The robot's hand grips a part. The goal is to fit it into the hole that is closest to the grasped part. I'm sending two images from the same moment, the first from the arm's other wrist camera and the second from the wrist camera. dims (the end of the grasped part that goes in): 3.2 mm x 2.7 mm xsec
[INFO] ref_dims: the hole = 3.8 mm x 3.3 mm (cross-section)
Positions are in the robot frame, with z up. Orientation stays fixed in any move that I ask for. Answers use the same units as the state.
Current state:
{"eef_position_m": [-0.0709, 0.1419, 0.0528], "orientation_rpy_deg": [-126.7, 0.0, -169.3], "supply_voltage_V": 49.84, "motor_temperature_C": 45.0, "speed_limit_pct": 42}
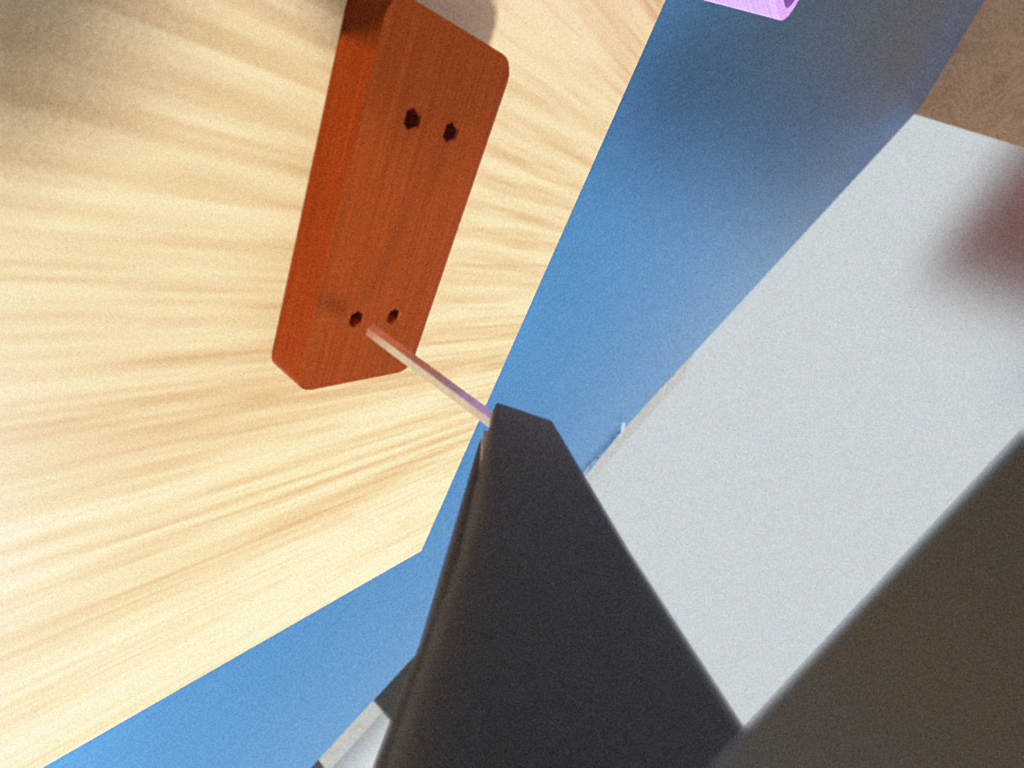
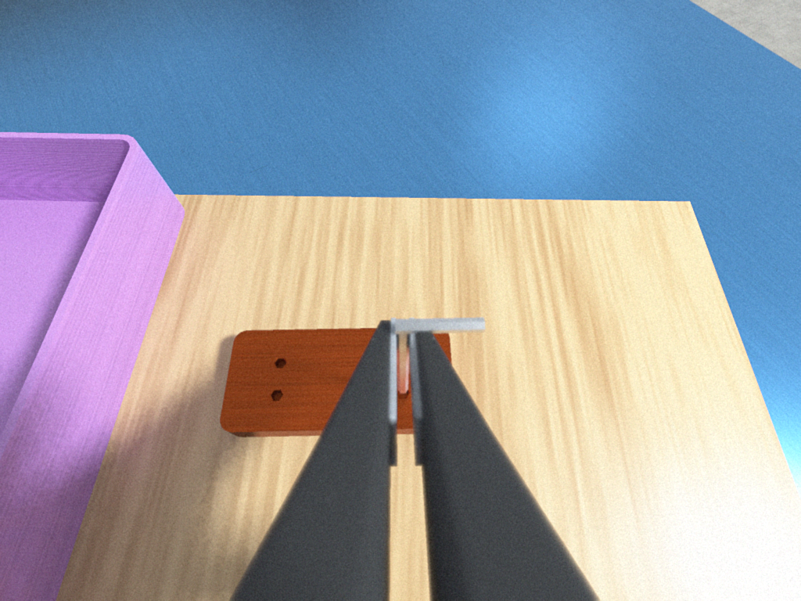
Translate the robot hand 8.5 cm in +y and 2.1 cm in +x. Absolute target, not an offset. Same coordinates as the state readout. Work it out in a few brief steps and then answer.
Now at [-0.0709, 0.1419, 0.0528]
Move by [0.0210, 0.0850, 0.0000]
x: -0.0709 + 0.0210 = -0.0499
y: 0.1419 + 0.0850 = 0.2269
z: 0.0528 + 0.0000 = 0.0528
Final answer: [-0.0499, 0.2269, 0.0528]
